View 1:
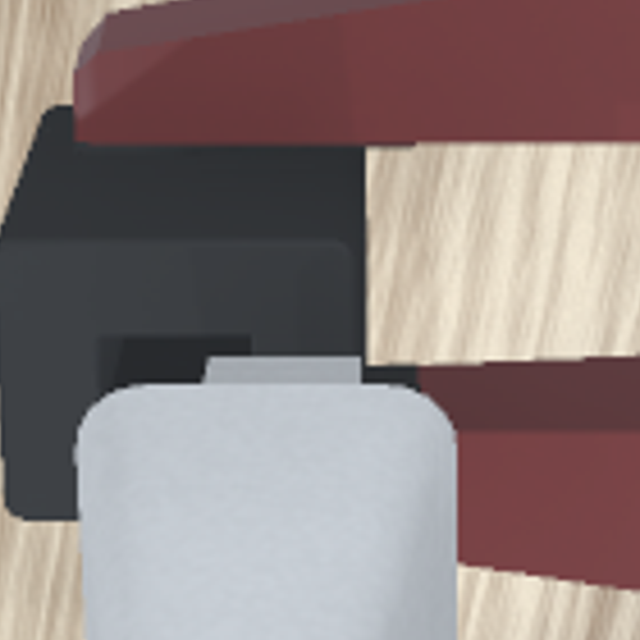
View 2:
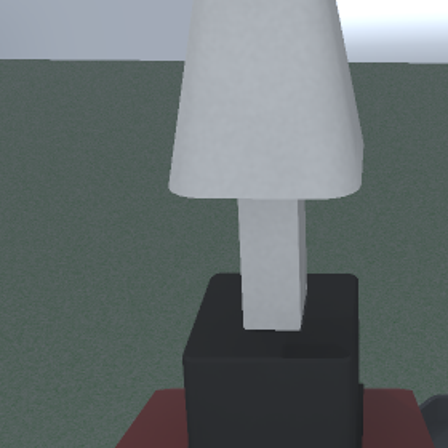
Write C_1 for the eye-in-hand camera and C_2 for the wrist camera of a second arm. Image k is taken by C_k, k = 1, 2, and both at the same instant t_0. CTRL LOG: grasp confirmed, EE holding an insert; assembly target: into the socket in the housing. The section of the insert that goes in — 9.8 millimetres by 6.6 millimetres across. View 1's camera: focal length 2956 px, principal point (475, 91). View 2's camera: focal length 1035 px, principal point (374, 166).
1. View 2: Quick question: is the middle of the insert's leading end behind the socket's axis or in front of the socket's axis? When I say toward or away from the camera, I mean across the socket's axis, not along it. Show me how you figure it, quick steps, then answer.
View 2: tip at (276, 310), socket at (276, 312)
View 1: tip at (286, 401), socket at (175, 385)
Let g be the gap along the axis, d the offset away from view 2's camera, and s the offset to the right in view 2
s ≈ 0.0 mm
In view 2 it looks 0.1 mm out along the axis: 0.89 g + 0.47 d = 0.1
In view 1 it looks 7.1 mm across the axis (right is positive): -0.94 d - 0.33 s = 7.1
Solving: g = 4.1 mm, d = -7.6 mm
Answer: in front
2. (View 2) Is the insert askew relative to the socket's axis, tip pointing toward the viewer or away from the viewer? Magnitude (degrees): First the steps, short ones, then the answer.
Tip at (276, 310)
30 mm back along its center line: (268, 67)
If it were straight, that would be at (267, 66)
The difference has a component of 0.2 px toward the viewer
At about 2.26 px/mm, that's 0.2 / 2.26 = 0.1 mm
Its tail end leans asin(0.1 / 30) = 0° that way
Answer: 0°
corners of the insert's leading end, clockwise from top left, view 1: (212, 357), (358, 356), (359, 445), (215, 445)
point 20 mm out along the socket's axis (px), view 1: (144, 534)
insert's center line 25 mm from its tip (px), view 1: (262, 599)
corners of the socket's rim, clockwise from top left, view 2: (254, 294), (306, 294), (300, 331), (244, 331)
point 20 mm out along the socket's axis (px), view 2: (271, 164)
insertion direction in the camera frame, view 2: [0.00, 0.94, 0.34]
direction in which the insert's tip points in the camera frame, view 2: [0.00, 0.94, 0.34]
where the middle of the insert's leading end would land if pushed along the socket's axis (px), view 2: (277, 341)
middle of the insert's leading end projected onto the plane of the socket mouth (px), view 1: (289, 373)
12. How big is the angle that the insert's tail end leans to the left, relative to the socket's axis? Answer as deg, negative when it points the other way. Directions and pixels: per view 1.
0
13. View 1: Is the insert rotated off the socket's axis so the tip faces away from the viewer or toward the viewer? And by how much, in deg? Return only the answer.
0°
